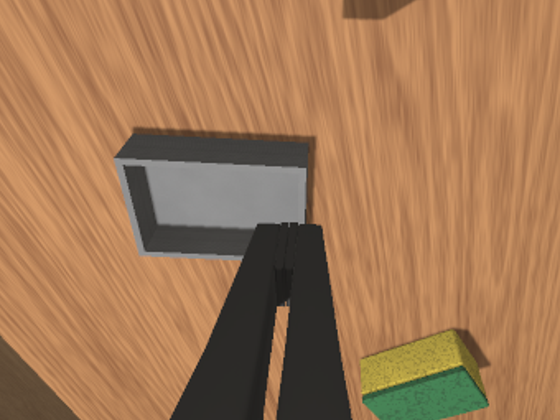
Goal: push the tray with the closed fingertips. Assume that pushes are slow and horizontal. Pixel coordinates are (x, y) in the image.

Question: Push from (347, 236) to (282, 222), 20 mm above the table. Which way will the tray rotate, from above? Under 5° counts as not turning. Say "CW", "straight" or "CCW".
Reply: straight
